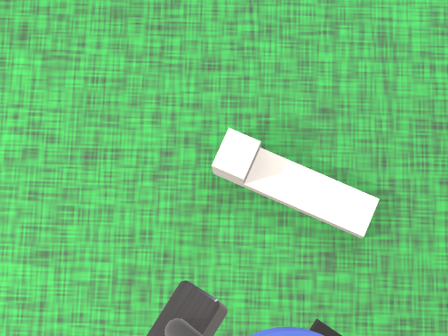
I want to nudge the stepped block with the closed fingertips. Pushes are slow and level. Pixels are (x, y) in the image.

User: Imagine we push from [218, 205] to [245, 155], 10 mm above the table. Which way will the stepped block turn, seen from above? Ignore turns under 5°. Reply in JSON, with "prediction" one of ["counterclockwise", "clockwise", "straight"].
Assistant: {"prediction": "clockwise"}

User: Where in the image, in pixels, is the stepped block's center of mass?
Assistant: [280, 178]

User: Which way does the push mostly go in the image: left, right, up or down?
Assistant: up
